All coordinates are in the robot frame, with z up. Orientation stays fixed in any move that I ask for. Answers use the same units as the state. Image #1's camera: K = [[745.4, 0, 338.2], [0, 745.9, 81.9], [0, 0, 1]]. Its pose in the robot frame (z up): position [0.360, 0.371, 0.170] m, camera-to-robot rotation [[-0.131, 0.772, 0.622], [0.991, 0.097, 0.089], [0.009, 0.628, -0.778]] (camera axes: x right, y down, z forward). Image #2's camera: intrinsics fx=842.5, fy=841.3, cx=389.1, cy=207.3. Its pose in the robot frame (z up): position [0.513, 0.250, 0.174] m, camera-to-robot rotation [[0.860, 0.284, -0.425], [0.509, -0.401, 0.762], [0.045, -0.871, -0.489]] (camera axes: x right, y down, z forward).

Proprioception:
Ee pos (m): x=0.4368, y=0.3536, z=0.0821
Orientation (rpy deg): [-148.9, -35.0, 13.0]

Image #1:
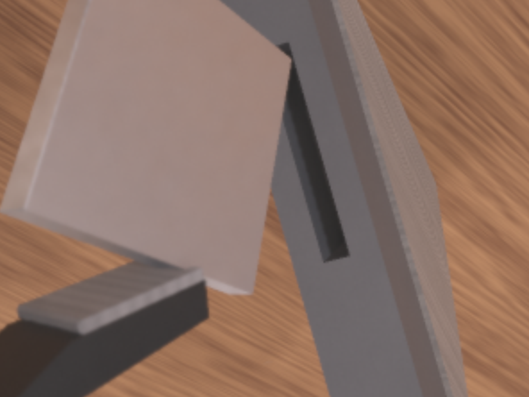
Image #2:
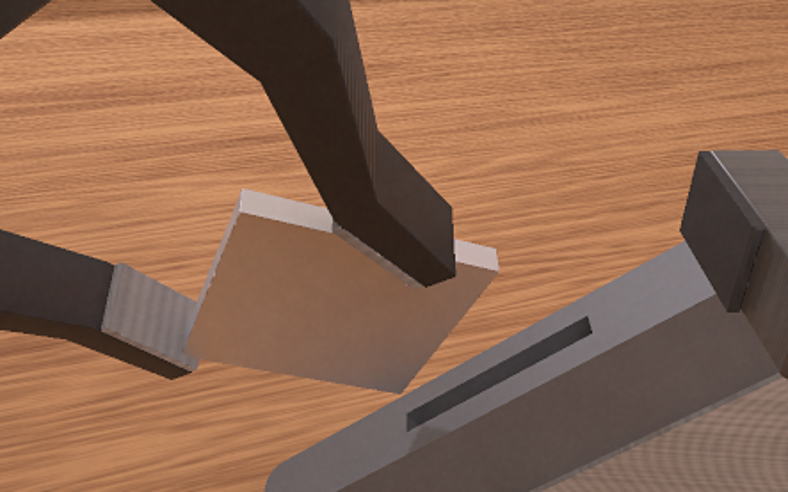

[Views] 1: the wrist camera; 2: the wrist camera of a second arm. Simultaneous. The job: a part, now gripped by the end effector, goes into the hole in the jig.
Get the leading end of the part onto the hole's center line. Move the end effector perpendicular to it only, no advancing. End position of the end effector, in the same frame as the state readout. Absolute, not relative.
x=0.4349, y=0.3565, z=0.0819
